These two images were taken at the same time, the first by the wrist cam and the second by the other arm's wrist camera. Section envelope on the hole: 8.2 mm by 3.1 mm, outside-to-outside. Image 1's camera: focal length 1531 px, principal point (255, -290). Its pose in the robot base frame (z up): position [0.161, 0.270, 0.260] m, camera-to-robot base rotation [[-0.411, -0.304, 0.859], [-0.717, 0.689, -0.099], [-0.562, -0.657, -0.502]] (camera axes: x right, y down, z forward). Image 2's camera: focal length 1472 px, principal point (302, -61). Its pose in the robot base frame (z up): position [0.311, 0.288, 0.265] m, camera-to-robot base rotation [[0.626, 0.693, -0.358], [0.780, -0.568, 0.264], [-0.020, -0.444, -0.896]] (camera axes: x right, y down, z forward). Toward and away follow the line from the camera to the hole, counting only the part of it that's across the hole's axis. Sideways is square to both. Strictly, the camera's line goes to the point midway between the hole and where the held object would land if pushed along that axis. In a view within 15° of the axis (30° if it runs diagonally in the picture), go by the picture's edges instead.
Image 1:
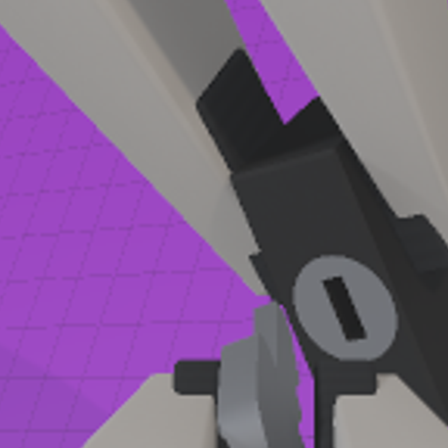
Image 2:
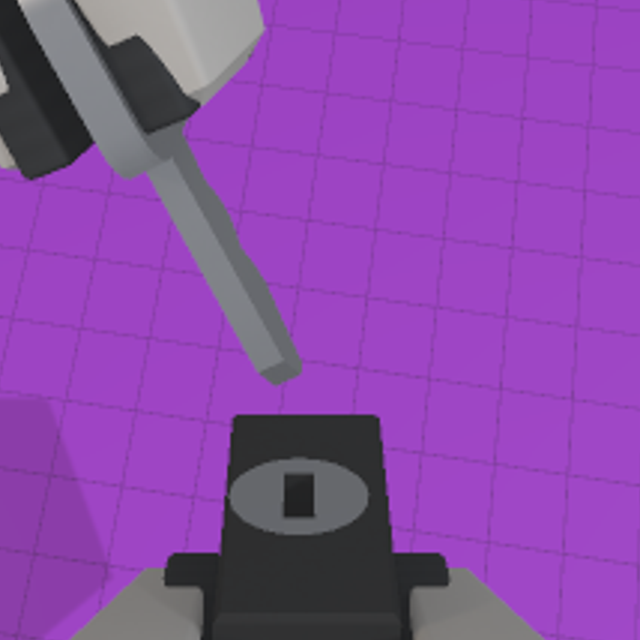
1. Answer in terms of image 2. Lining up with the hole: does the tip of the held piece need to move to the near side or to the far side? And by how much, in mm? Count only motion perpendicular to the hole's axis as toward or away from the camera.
Far side, 6 mm
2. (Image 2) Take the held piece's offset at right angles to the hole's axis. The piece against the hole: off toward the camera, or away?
toward the camera
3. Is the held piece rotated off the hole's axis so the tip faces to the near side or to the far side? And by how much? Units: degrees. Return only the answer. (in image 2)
Near side, 2°
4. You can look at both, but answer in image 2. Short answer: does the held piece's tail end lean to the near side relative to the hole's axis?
No
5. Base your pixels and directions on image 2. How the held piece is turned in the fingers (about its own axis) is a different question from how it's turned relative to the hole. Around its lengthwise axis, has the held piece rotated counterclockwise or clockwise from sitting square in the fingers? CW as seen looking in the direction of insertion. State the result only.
Counterclockwise
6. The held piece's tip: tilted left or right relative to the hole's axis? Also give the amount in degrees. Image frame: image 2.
Right, 28°
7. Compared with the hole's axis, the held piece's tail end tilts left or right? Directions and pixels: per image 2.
Left
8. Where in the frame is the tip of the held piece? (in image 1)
(276, 327)
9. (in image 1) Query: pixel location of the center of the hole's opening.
(344, 308)
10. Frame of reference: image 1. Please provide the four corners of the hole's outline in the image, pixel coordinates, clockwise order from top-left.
(321, 280), (341, 275), (368, 337), (347, 341)
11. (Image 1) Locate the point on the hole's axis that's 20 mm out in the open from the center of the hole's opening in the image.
(274, 398)
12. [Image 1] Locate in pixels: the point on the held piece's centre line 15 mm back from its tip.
(277, 383)
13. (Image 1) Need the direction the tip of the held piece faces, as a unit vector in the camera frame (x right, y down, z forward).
[0.01, 0.01, 1.00]
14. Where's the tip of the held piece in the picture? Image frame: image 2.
(289, 374)
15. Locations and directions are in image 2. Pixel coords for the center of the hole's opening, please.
(299, 495)
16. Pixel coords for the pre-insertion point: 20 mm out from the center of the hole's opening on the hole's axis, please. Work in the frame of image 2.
(298, 304)
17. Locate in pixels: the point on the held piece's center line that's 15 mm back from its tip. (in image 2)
(213, 237)
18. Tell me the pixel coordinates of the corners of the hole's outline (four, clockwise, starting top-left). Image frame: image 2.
(284, 473), (314, 473), (314, 518), (283, 518)
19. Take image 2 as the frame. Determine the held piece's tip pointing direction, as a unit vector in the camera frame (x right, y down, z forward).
[0.46, 0.88, 0.13]
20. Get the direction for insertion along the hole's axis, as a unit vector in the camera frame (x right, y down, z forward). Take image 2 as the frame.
[0.00, 0.99, 0.17]
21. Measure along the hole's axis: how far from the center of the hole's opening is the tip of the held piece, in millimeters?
16 mm
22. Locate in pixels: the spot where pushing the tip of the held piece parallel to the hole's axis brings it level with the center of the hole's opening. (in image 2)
(289, 529)
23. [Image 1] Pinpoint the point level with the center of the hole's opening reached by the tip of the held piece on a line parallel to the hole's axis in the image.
(331, 262)
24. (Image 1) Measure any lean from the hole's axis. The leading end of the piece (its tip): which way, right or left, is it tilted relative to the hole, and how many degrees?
Left, 15°
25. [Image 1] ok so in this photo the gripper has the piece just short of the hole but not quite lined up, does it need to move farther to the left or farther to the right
farther to the right
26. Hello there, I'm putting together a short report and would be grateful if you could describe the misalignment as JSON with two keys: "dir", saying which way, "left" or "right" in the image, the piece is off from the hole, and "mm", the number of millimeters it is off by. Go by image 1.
{"dir": "left", "mm": 5}
